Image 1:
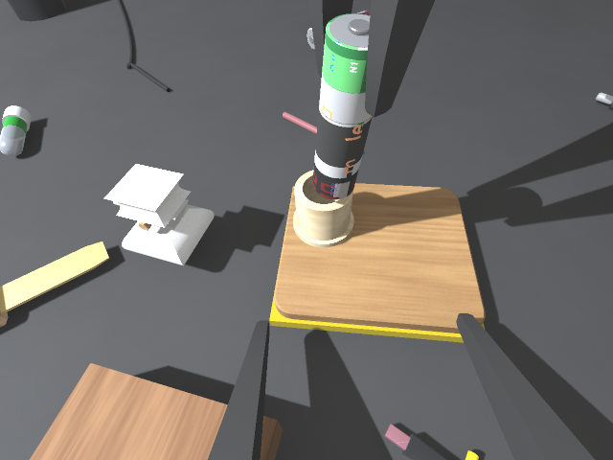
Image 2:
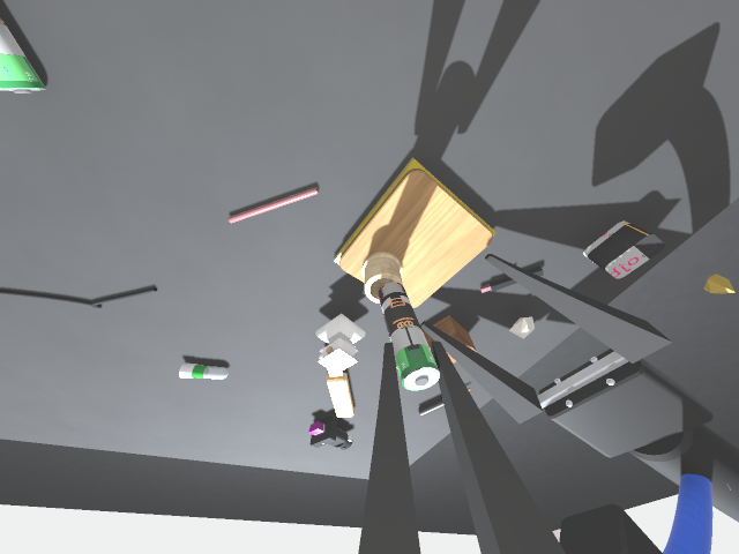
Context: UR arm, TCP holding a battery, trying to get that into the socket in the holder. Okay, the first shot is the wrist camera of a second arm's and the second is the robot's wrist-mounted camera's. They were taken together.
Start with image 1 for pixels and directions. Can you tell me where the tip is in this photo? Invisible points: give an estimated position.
(333, 183)
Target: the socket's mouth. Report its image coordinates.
(323, 188)
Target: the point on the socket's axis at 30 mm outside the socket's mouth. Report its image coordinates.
(324, 132)
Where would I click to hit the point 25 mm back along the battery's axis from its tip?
(340, 140)
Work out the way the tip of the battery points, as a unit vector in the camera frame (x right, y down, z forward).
[-0.04, 0.52, 0.85]
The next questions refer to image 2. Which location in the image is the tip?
(391, 292)
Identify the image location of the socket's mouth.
(383, 289)
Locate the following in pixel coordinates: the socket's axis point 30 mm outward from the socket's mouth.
(387, 320)
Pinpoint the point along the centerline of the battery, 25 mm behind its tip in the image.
(400, 318)
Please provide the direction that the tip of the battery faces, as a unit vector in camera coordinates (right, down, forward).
[-0.14, -0.57, 0.81]
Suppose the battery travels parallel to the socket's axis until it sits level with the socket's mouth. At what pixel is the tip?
(390, 287)
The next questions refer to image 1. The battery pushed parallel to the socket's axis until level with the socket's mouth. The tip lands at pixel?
(333, 192)
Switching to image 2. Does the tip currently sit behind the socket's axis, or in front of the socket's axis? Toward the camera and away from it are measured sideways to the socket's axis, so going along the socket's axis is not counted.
In front
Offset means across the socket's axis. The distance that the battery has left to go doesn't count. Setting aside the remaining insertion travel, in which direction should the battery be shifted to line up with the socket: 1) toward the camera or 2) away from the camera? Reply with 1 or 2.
2
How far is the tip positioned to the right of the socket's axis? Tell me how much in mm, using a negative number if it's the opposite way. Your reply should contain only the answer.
+5
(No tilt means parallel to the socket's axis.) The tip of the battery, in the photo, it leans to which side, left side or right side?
left
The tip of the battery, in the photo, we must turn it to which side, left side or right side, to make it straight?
right
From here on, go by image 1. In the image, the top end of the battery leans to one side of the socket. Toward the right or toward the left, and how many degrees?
Toward the right, 4°
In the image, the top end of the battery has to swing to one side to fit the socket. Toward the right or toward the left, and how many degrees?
Toward the left, 4°
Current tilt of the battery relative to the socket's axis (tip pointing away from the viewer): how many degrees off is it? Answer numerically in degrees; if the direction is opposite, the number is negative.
+6
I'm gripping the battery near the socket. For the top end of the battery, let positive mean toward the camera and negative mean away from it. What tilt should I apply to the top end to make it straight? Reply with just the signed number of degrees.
-6
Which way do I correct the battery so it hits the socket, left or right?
left
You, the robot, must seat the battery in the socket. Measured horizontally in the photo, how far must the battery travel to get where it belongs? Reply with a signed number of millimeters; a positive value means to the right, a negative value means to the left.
-4 mm
